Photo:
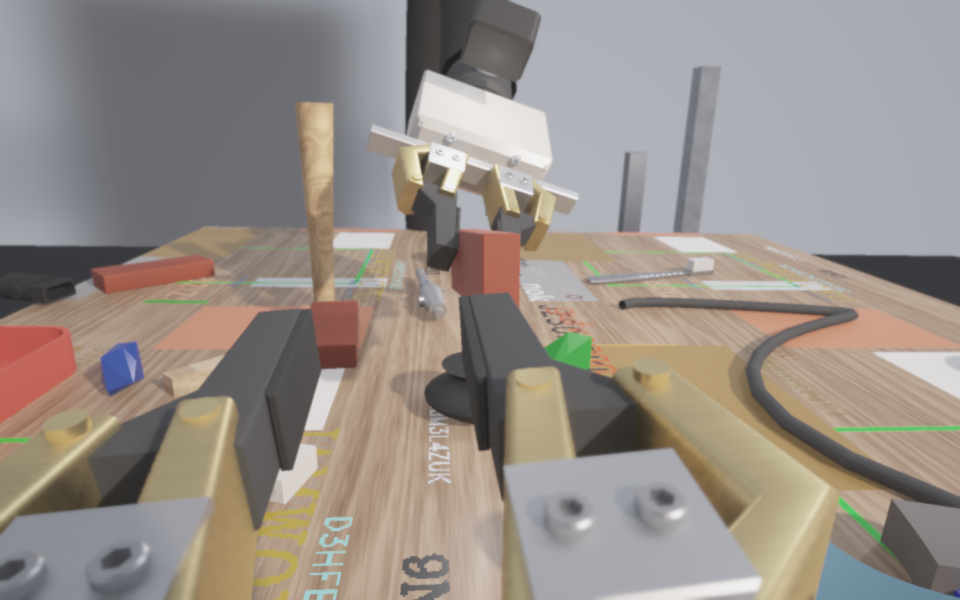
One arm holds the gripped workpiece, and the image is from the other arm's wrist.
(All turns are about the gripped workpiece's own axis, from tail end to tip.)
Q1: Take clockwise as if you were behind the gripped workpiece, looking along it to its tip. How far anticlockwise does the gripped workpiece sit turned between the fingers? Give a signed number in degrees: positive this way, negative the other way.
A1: -17

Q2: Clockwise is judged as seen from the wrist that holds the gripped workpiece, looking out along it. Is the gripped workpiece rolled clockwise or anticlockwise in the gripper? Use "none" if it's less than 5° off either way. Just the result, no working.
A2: clockwise
